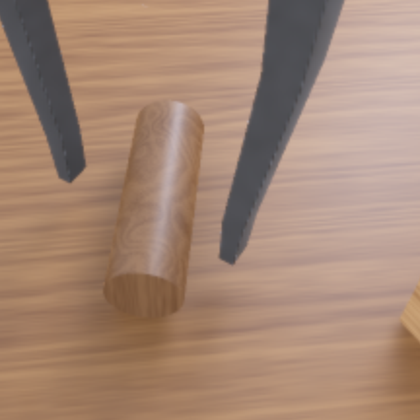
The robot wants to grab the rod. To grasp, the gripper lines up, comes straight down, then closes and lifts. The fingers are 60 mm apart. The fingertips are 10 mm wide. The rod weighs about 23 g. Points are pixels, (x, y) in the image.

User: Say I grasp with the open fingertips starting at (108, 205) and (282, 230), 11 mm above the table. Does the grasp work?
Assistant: Yes.
